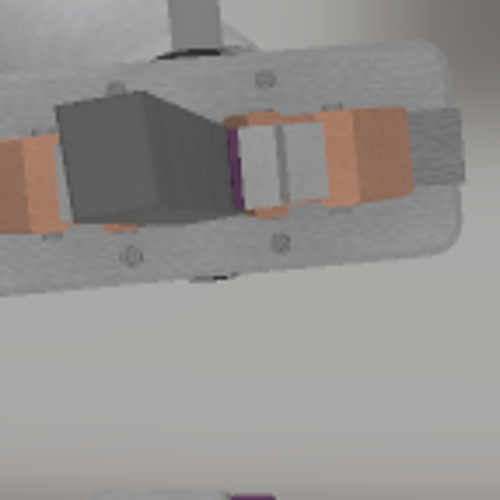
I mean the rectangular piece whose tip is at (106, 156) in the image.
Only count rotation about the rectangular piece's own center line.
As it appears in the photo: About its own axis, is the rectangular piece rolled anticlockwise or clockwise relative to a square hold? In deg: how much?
5 degrees anticlockwise
